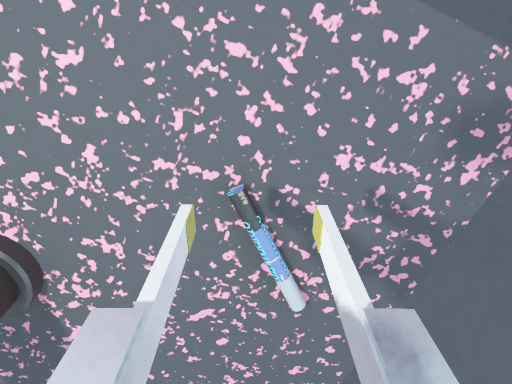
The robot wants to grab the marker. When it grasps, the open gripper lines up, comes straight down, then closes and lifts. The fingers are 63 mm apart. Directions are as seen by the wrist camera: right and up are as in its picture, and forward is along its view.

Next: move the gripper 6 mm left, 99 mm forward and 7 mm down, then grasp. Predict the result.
It slips out of the fingers as they lift.

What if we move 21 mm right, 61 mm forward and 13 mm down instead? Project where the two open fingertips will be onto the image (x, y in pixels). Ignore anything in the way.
(240, 229) and (327, 229)

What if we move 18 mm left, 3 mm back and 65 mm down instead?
(159, 343) and (280, 343)
